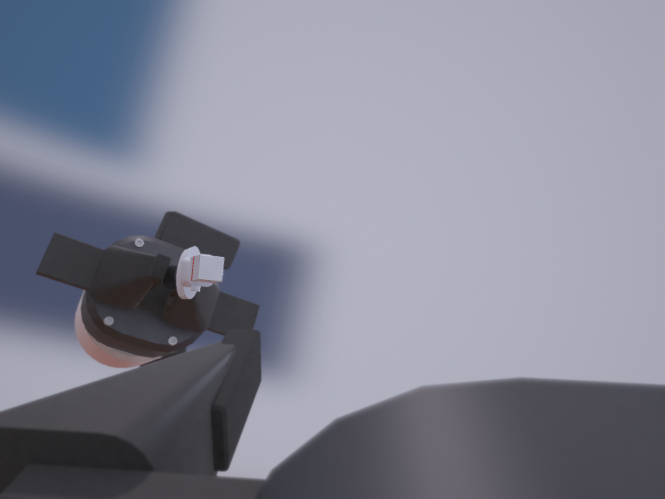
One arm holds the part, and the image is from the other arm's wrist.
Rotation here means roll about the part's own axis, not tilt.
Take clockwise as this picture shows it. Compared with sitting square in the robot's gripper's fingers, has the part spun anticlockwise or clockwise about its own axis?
anticlockwise
